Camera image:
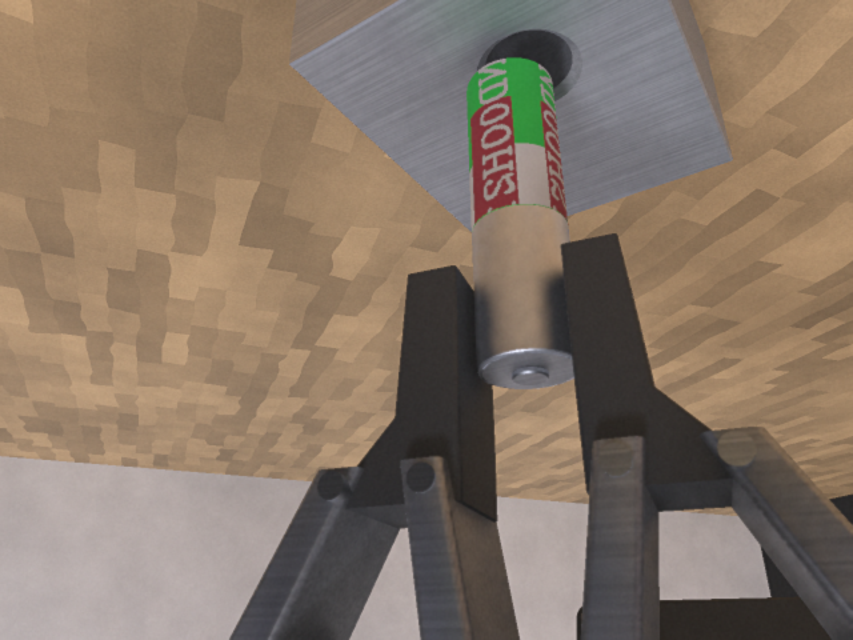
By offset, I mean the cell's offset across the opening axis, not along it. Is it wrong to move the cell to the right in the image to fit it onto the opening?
No
